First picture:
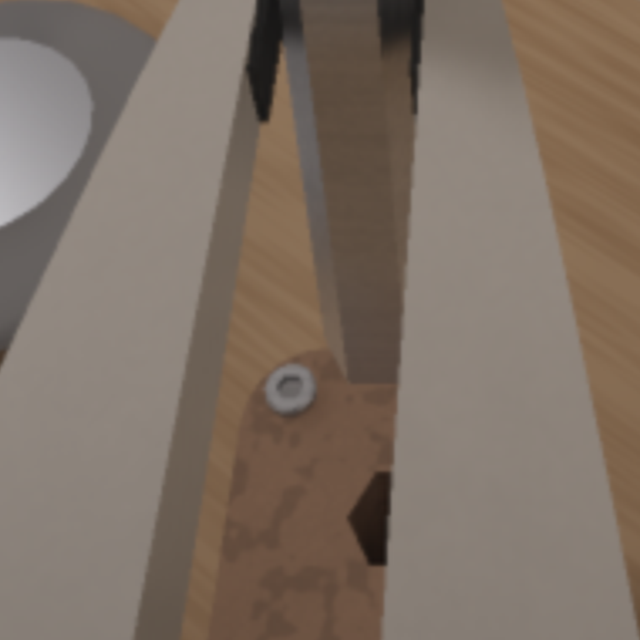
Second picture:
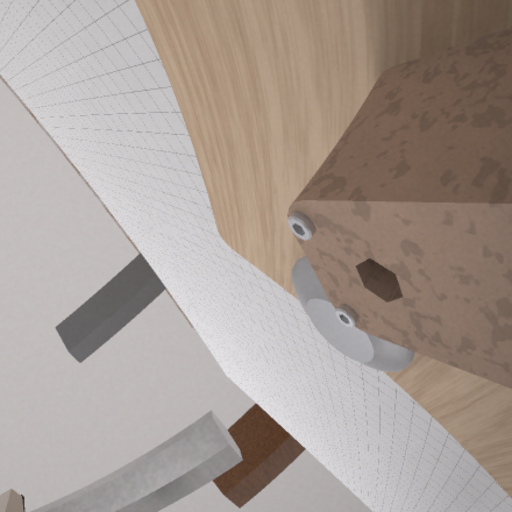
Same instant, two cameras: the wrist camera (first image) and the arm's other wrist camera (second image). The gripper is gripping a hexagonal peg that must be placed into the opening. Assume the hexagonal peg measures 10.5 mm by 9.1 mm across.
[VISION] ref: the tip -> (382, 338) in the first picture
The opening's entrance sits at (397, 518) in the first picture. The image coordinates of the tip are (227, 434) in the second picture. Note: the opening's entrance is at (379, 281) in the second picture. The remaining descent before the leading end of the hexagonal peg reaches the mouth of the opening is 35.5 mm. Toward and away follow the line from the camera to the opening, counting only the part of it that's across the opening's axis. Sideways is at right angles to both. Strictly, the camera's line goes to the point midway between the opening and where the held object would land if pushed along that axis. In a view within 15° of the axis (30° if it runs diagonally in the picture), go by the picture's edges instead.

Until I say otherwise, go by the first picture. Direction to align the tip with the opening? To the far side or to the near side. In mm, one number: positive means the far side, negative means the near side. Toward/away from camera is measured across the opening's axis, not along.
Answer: -2.8
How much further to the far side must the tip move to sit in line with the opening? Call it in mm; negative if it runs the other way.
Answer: -2.8
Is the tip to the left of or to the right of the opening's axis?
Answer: Right
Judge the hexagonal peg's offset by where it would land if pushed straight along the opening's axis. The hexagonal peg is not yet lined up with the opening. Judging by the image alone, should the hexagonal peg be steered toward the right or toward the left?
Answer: Toward the left
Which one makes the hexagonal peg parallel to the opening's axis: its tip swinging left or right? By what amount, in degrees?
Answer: 2 degrees right
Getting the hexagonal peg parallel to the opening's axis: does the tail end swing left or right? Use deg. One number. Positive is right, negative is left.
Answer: -2
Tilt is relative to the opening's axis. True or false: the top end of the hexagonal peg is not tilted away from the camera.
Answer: False
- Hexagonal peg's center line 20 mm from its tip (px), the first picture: (367, 187)
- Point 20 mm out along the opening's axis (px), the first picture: (384, 442)
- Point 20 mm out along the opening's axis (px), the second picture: (309, 373)
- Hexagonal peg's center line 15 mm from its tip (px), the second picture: (148, 484)
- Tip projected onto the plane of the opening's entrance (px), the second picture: (365, 275)
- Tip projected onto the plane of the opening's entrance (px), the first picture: (405, 489)
